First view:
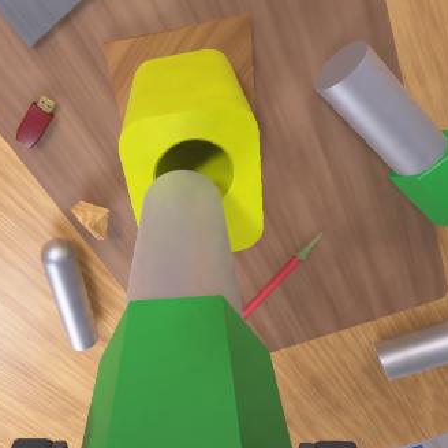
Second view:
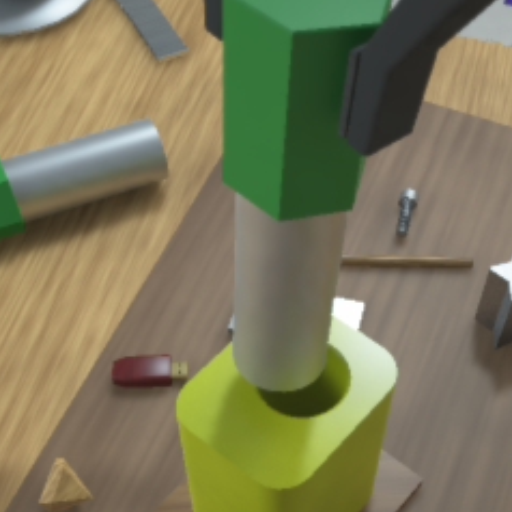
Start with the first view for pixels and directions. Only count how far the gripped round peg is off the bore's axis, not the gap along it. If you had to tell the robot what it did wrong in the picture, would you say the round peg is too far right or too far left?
I'd say it's too far left.
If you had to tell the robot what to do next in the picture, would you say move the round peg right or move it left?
I'd say move it right.
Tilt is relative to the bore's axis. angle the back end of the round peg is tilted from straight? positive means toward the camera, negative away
+5°
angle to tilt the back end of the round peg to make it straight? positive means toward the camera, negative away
-5°
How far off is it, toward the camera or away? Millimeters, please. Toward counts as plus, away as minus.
-5.0 mm
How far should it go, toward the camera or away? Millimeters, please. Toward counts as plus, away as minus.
+5.0 mm
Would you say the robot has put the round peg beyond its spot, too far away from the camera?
Yes
